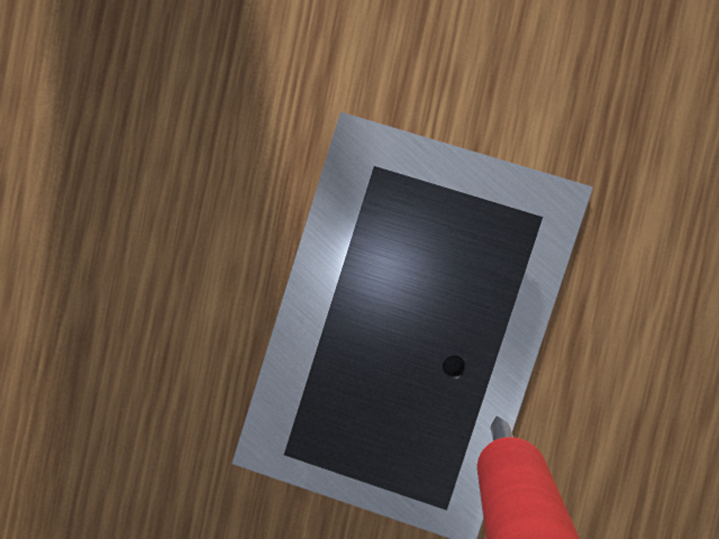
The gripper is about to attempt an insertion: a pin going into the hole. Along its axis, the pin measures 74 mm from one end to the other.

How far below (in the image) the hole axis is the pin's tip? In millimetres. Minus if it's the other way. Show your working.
Tip at [497, 417], hole at [454, 367]
Gap along the axis ≈ 50.7 mm
Pushed straight in, it lands at [462, 370]
Its miss has a component of 3.2 px toward the bottom of the picture
Scale that way ≈ 2.71 px/mm
Offset = 3.2 / 2.71 = 1.2 mm
Answer: 1.2
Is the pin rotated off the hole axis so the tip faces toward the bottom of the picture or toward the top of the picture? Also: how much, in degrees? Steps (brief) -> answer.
Tip at [497, 417]
30 mm back along its center line: [514, 479]
If it were straight, that would be at [537, 471]
The difference has a component of 10.0 px toward the bottom of the picture
At about 5.29 px/mm, that's 10.0 / 5.29 = 1.9 mm
Its back end leans asin(1.9 / 30) = 4° that way, so its tip points toward the top of the picture
Answer: Up, 4°
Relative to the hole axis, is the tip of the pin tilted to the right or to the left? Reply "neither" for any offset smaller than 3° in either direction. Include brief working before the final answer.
Tip at [497, 417]
30 mm back along its center line: [514, 479]
If it were straight, that would be at [537, 471]
The difference has a component of 22.4 px to the left
At about 5.45 px/mm, that's 22.4 / 5.45 = 4.1 mm
Its back end leans asin(4.1 / 30) = 8° that way, so its tip points to the right
Answer: Right
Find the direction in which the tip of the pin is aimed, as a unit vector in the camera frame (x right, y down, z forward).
[0.19, -0.08, 0.98]
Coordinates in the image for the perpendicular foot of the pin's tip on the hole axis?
[485, 412]
